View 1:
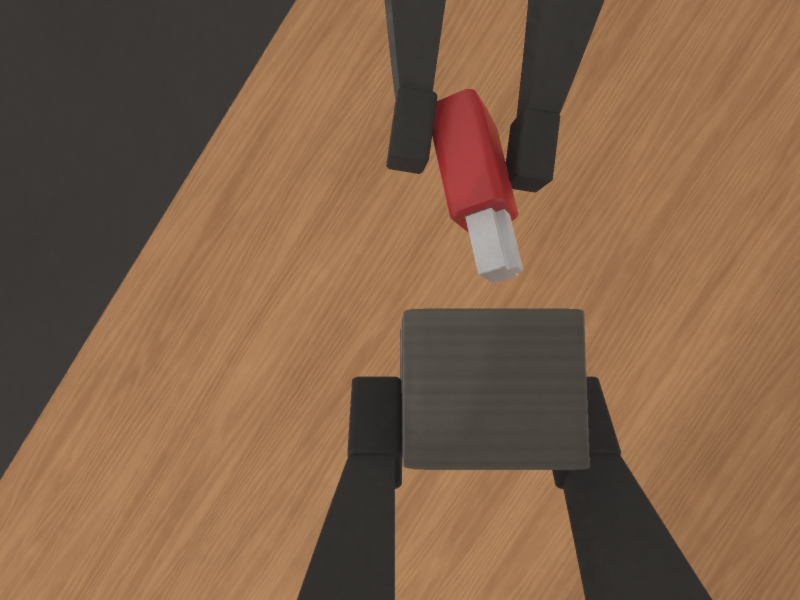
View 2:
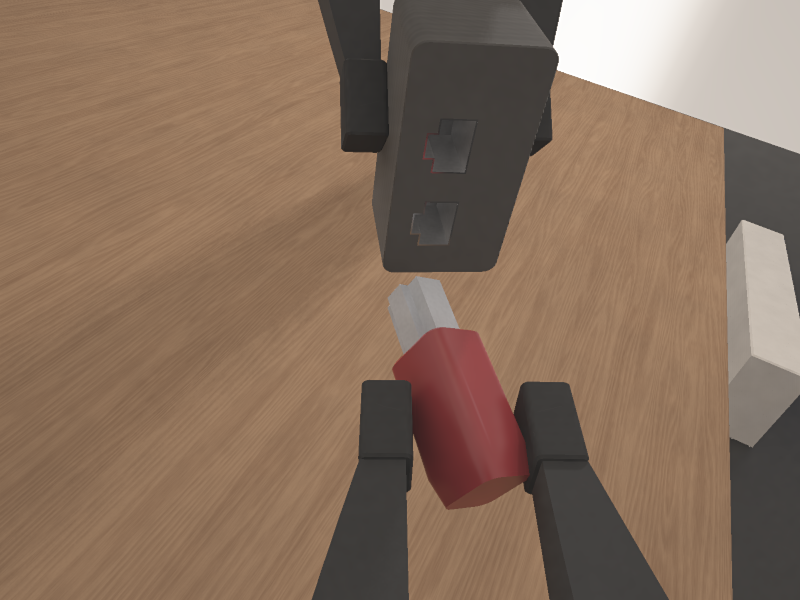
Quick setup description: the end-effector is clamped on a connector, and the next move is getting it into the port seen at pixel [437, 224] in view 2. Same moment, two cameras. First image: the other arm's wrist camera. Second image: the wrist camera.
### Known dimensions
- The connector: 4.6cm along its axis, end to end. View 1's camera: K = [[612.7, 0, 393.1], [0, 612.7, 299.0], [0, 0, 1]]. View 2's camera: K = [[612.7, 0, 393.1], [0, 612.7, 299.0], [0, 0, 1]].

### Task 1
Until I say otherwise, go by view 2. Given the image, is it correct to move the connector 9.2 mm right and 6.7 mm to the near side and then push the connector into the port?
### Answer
No. Swing the connector's tail end 6.6° left and 11.8° to the near side, pivoting on its tip. Turn it 25.3° counterclockwise, as seen from its tail end. Then make that move, and push it straight in.
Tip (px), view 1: (498, 275)
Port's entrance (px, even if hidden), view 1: (478, 326)
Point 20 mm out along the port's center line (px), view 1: (476, 237)
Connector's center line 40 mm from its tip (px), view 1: (464, 128)
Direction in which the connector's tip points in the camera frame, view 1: [0.17, 0.95, -0.26]
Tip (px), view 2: (412, 293)
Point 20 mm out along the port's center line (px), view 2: (455, 285)
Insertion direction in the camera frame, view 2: [-0.13, -0.71, 0.69]
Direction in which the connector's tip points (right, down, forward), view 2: [-0.28, -0.80, 0.53]
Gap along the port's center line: 12.8 mm
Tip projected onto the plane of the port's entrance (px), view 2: (404, 255)
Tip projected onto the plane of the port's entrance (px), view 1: (500, 329)
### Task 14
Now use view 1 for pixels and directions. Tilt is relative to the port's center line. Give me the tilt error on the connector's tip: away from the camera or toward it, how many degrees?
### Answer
Toward the camera, 7.4°
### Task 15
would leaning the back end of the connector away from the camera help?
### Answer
no
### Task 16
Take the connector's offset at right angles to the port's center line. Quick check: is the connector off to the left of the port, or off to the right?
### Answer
It's off to the right.
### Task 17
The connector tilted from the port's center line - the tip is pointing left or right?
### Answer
Right
